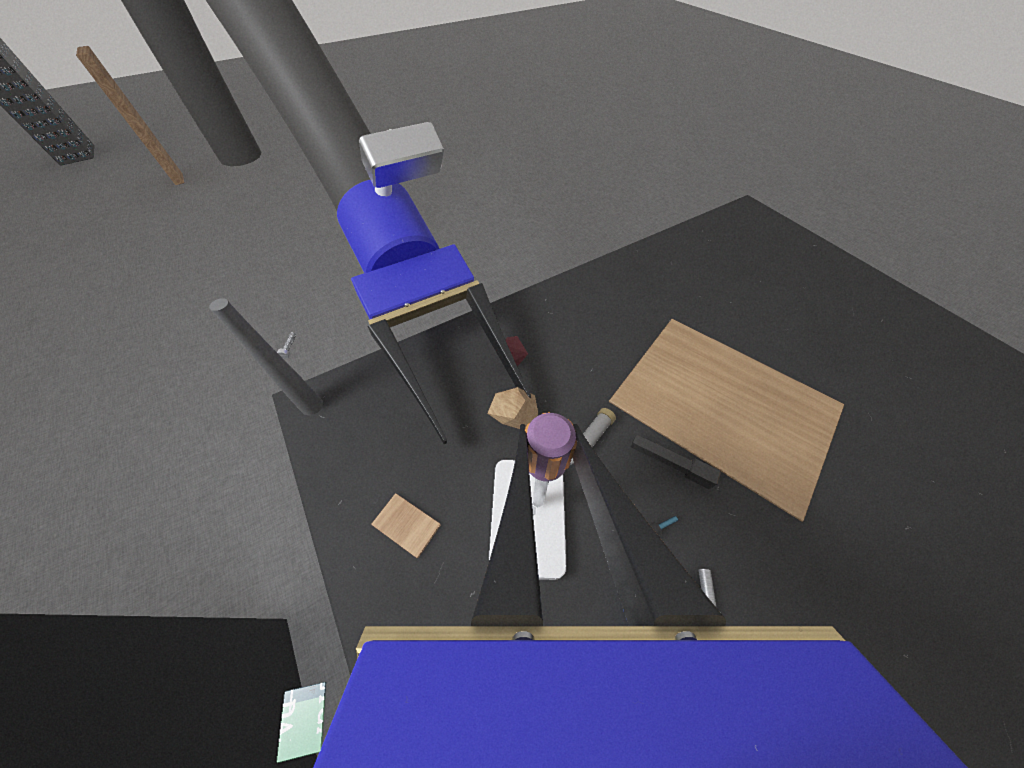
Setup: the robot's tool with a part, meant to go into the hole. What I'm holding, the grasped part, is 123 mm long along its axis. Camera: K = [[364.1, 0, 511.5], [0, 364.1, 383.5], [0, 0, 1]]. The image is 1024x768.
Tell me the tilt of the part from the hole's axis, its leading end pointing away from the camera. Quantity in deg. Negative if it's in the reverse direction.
0.1
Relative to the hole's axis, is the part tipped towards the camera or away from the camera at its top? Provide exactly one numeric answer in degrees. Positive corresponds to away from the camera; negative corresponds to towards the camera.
-0.1
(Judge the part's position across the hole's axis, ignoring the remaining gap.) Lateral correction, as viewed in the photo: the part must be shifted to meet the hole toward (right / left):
Left
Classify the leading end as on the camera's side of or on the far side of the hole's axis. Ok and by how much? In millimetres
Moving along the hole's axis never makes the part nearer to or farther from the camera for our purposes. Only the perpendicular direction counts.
far side, 7.1 mm
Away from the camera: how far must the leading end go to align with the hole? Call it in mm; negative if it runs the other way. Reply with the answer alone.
-7.1
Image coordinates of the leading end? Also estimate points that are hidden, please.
(537, 502)
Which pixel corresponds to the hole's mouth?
(530, 510)
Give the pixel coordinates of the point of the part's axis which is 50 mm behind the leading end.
(541, 480)
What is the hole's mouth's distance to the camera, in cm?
29.4 cm
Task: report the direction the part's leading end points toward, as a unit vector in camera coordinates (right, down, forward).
[0.00, 0.55, 0.84]
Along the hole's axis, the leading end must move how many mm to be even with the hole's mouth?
Unclear when looking along the axis: about 0 to 19 mm. A look from the side would help.
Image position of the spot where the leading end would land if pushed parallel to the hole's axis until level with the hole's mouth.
(537, 502)
